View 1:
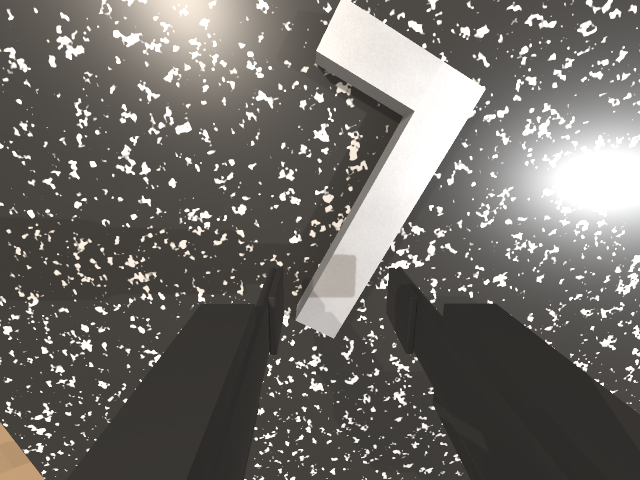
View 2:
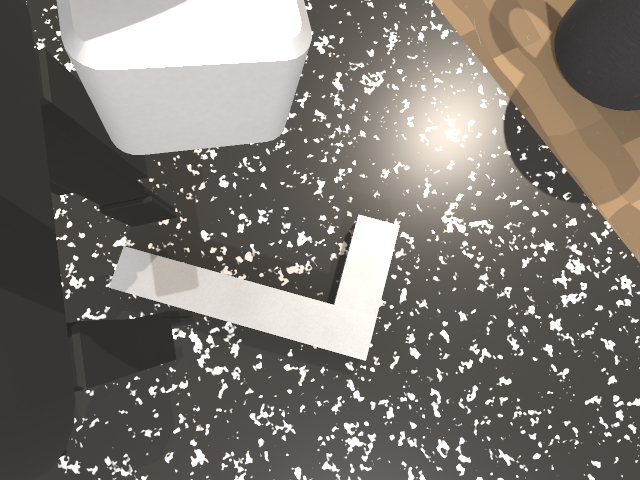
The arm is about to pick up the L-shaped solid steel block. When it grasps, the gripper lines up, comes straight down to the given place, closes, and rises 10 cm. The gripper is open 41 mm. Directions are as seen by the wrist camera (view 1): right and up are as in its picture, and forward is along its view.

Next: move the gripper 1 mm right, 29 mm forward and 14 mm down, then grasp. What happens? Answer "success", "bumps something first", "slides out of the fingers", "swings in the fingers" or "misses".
swings in the fingers
